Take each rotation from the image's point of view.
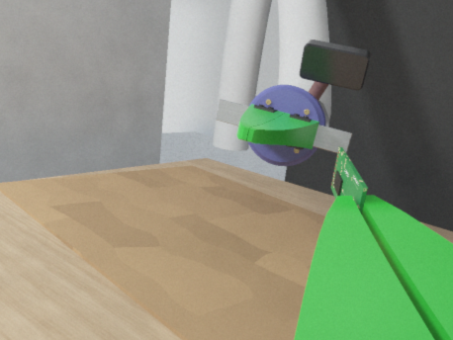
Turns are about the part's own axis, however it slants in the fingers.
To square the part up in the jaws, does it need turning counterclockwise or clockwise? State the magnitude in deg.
Counterclockwise, 10 degrees
